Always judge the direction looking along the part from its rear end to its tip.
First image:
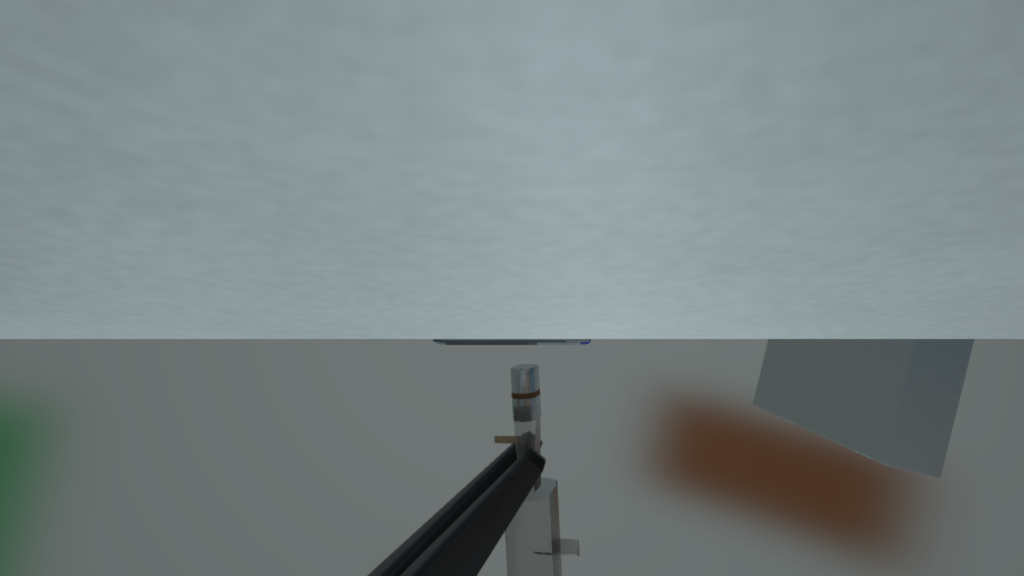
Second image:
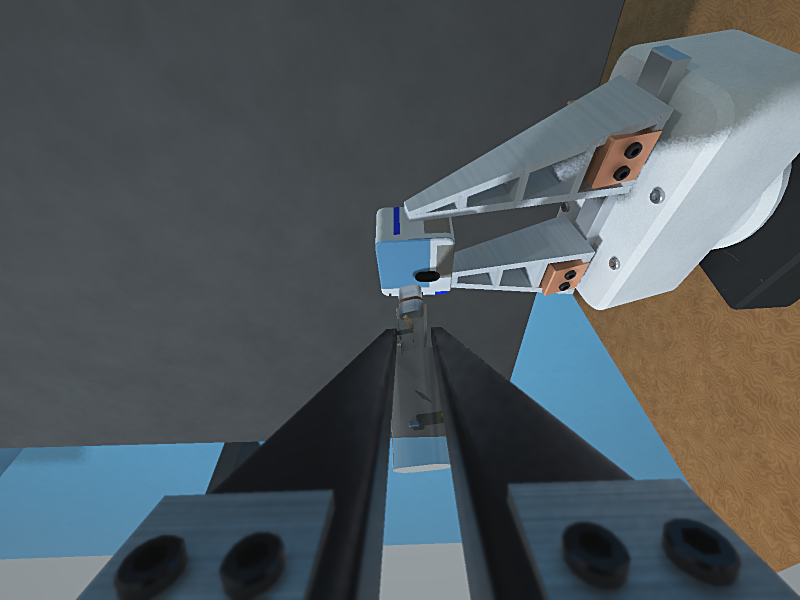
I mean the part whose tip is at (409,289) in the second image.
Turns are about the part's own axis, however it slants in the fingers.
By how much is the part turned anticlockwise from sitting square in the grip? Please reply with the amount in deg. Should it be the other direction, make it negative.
16.6
